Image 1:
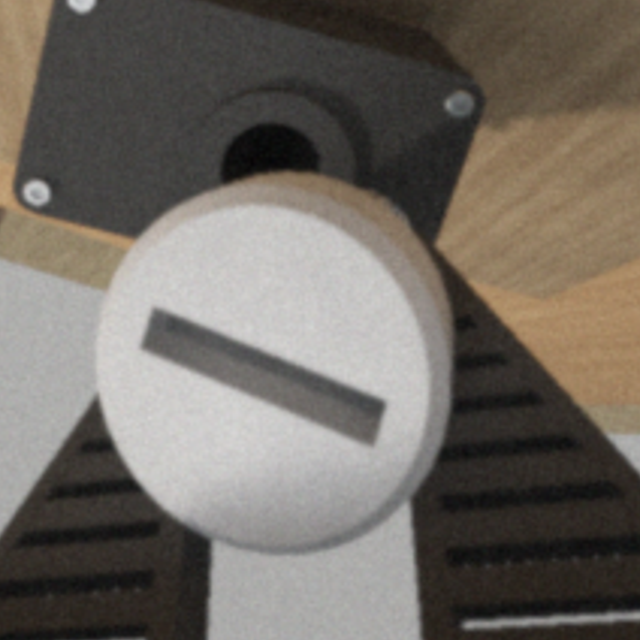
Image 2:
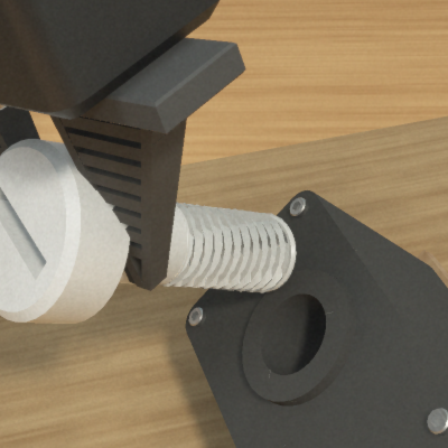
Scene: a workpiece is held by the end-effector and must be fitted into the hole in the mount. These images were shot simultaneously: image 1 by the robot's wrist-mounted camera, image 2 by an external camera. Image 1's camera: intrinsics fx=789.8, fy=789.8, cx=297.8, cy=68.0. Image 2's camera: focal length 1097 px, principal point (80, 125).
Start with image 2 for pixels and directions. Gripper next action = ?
Swing the workpiece's back end 16.6° up in the image and 12.3° away from the camera, pivoting on its tip. Shift the workpiece 14 mm down in the image and 17 mm toward the camera. Then push it straight in.
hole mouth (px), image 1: (271, 171)
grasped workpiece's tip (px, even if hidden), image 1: (362, 238)
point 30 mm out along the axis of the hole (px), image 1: (268, 238)
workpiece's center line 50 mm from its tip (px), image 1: (313, 304)
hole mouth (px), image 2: (292, 333)
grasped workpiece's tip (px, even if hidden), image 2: (267, 253)
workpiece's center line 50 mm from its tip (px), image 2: (116, 238)
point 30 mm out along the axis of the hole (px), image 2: (202, 284)
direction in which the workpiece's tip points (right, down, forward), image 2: [0.77, 0.14, 0.62]
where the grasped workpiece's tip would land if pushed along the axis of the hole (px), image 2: (280, 261)
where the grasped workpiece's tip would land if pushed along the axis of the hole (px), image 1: (360, 228)
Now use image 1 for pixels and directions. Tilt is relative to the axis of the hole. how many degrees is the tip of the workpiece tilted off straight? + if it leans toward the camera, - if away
-17.0°
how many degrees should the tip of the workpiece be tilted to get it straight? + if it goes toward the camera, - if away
+17.0°
